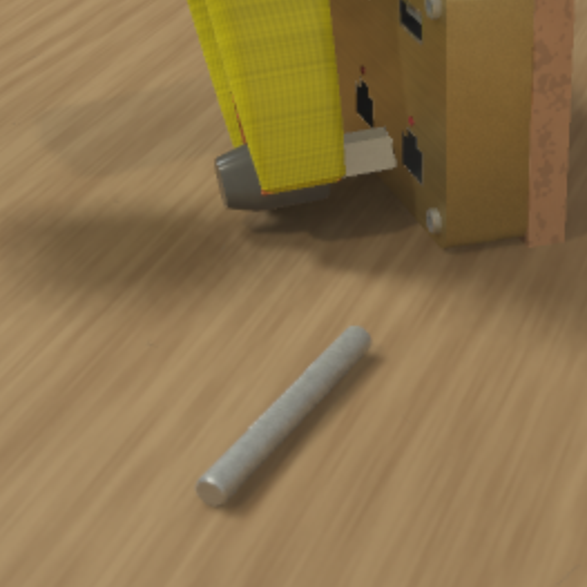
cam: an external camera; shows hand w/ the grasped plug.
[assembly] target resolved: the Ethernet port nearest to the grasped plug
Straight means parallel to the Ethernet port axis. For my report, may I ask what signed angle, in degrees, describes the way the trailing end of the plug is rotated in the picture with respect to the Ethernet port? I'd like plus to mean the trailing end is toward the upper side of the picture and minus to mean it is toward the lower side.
-3°

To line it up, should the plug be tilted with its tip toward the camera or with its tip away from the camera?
Tilt it 6° with its tip away from the camera.

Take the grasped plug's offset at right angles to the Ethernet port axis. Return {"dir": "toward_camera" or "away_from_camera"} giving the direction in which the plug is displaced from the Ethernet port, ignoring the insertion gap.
{"dir": "away_from_camera"}

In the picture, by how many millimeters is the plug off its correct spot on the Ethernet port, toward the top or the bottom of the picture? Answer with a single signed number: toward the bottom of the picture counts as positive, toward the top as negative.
-2 mm

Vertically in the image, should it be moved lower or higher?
Lower

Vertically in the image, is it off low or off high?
High
